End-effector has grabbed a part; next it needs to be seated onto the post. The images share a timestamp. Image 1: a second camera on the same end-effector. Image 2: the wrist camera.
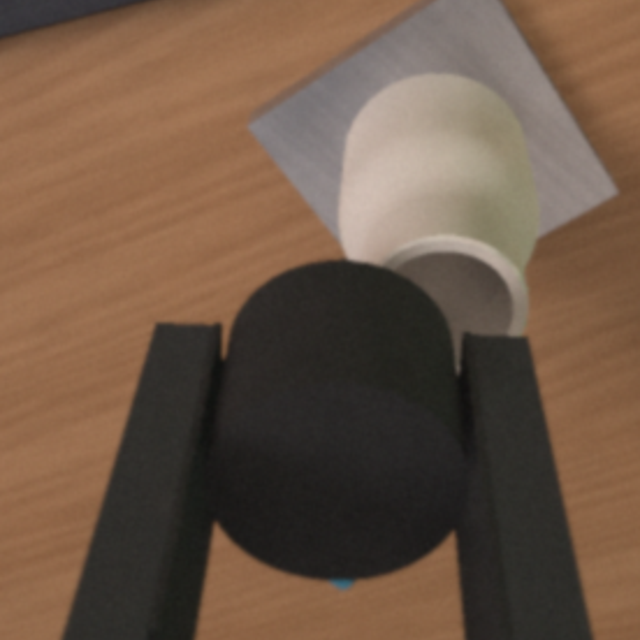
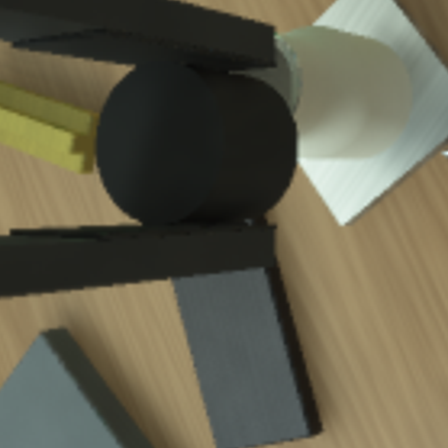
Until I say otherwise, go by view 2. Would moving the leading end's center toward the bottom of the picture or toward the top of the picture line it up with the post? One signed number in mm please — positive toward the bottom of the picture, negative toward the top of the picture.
-11.3
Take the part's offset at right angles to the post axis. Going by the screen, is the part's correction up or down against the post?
The correction is up on the screen.
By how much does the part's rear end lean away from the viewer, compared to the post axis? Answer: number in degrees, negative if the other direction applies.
0
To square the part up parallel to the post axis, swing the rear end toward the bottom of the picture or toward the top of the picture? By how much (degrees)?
down, 2 degrees
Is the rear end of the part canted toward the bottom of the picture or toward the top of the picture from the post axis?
up
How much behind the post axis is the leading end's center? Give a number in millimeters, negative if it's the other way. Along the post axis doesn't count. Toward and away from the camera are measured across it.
-2.6
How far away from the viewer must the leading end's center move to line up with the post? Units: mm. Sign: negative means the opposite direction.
2.6
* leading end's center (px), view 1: x=340, y=355
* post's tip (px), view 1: x=443, y=311
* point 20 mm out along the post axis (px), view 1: x=449, y=420
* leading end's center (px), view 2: x=236, y=148
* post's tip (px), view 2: x=253, y=84
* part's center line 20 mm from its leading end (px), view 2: x=162, y=143
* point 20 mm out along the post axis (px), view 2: x=185, y=76
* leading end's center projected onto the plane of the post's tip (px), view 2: x=260, y=149
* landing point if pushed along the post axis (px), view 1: x=343, y=316
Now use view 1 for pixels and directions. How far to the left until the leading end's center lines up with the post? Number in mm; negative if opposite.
-11.6
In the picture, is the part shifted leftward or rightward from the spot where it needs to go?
It's shifted leftward.
